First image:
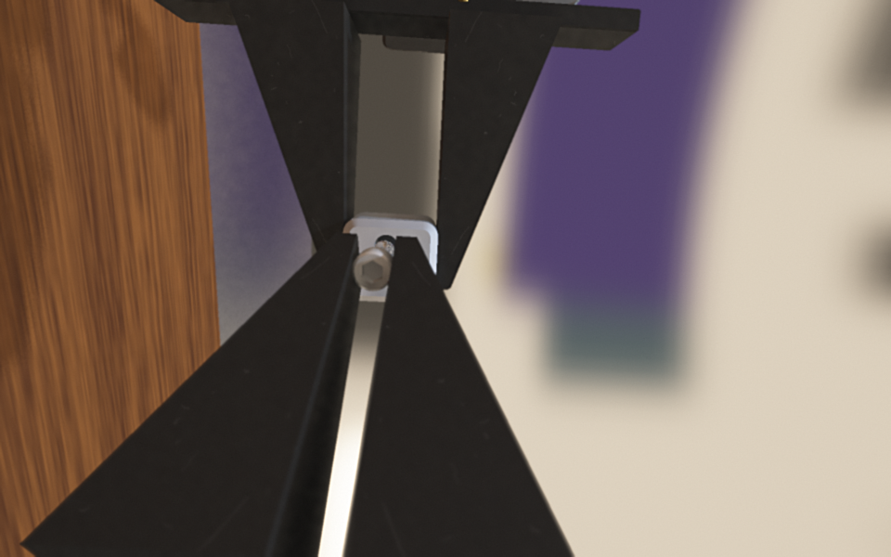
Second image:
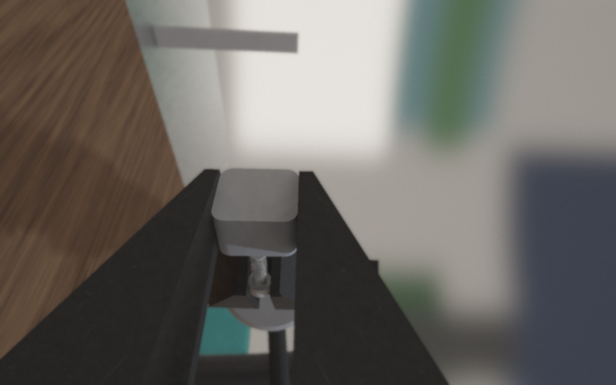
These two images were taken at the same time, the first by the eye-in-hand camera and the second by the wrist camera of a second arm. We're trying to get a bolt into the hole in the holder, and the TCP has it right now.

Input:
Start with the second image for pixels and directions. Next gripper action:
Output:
It's lined up and straight, so guide it straight in.
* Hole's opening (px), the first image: (386, 246)
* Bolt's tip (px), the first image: (384, 251)
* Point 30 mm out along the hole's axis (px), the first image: (377, 267)
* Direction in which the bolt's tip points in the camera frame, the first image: [0.00, -0.23, 0.97]
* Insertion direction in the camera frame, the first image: [-0.04, -0.22, 0.98]
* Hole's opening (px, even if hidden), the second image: (256, 242)
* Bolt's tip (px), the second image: (258, 253)
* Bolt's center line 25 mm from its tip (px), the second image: (260, 287)
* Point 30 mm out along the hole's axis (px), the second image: (261, 286)
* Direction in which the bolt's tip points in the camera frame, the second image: [0.06, -0.69, -0.72]
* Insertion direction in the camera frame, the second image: [0.03, -0.70, -0.71]
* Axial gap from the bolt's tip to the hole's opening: 6.8 mm
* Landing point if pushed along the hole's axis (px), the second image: (256, 241)
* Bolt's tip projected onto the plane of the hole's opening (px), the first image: (385, 247)
